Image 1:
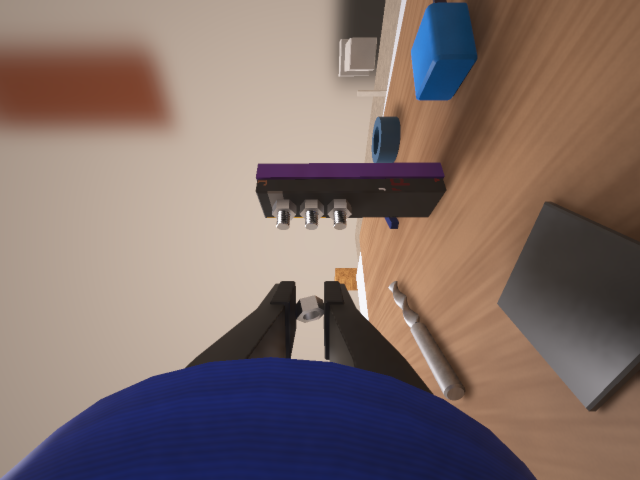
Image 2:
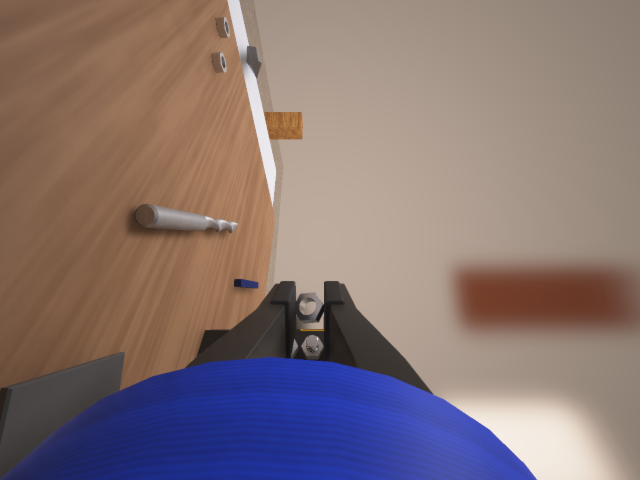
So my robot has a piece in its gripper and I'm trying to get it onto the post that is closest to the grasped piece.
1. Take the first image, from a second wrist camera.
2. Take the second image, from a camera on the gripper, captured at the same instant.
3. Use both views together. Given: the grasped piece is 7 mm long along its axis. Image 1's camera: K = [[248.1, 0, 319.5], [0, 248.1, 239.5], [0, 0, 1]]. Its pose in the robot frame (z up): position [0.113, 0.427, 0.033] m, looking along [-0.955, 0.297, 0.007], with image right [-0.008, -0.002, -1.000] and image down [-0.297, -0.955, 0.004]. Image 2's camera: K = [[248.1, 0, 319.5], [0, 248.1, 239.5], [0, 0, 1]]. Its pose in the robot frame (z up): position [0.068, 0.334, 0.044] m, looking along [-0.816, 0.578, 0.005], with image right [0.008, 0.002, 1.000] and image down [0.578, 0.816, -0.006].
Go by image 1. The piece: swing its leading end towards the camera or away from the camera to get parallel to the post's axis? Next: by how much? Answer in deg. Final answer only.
Towards, 13 degrees
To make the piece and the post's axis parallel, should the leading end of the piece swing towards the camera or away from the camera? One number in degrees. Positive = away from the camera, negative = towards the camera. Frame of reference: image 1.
-13
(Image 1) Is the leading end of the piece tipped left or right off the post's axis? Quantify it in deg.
Left, 14 degrees
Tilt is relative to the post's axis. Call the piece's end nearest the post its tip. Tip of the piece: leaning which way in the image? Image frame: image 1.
Left
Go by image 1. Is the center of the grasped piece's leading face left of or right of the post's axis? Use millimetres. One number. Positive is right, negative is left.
-1
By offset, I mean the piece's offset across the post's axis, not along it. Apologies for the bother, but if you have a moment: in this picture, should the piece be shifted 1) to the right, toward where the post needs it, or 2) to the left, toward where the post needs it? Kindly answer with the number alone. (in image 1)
1
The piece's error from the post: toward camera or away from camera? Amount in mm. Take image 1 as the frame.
Toward camera, 2 mm.
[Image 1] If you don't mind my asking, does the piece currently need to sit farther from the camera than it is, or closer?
farther
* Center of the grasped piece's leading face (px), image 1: (308, 302)
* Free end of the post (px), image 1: (311, 226)
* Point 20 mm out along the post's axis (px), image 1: (310, 257)
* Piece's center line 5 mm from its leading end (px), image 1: (310, 312)
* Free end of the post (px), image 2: (312, 340)
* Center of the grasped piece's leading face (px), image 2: (311, 309)
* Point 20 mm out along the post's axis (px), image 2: (311, 327)
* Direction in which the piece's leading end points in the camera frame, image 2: [0.26, 0.49, 0.83]
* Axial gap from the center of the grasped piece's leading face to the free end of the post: 46 mm
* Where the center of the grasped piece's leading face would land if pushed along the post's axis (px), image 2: (313, 344)
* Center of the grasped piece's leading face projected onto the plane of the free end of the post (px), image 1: (309, 224)
